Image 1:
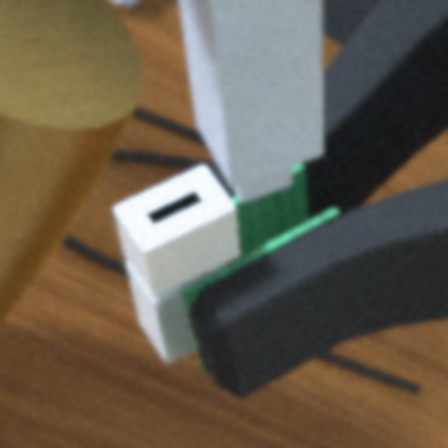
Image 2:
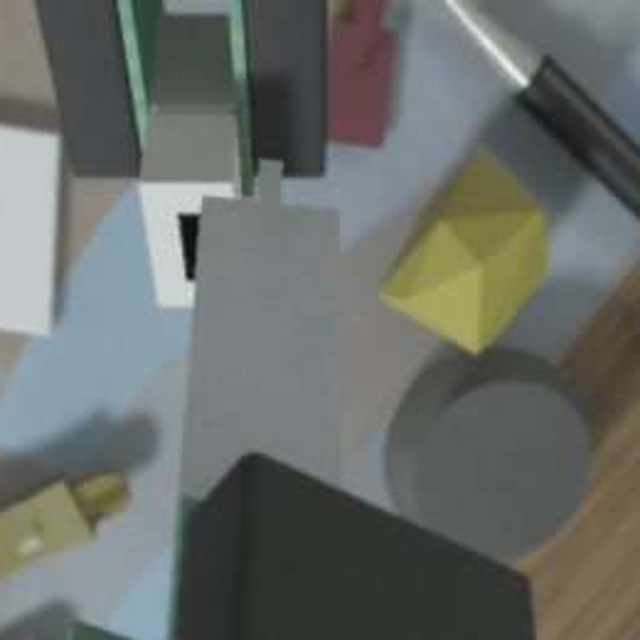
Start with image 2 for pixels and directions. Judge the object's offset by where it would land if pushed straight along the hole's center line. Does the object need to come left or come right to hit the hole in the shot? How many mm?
Left, 5.5 mm
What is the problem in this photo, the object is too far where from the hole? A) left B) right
B
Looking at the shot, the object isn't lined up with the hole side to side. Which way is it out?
Right
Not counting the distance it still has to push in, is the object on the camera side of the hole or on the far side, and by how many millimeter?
On the camera side, 8.9 mm.
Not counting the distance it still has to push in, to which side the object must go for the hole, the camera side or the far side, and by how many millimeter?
To the far side, 8.9 mm.
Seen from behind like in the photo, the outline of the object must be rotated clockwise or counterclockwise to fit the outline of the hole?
counterclockwise
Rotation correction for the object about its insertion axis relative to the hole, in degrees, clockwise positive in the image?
-7
